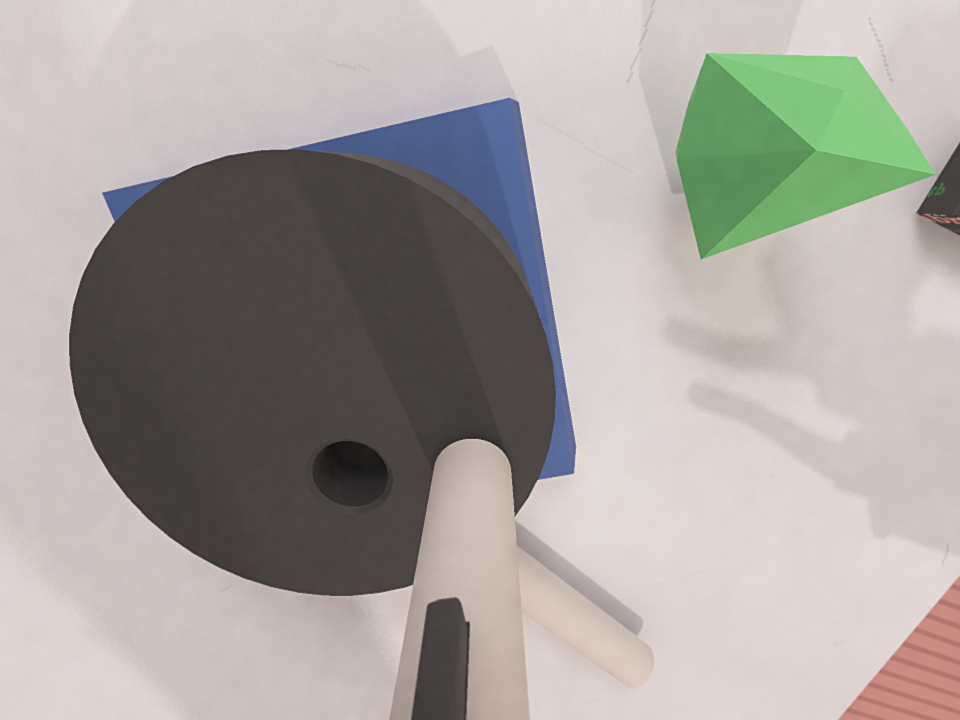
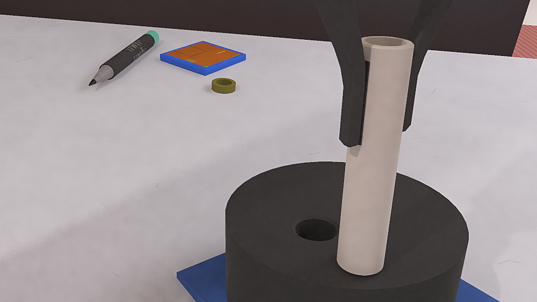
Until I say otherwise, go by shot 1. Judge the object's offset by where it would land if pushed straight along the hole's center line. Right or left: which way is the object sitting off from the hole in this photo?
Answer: right

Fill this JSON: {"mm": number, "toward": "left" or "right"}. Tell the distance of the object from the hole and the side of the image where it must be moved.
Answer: {"mm": 25, "toward": "left"}

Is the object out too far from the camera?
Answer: No

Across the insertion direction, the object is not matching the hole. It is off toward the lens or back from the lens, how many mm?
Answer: Toward the lens, 9 mm.

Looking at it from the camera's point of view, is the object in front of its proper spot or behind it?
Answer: front
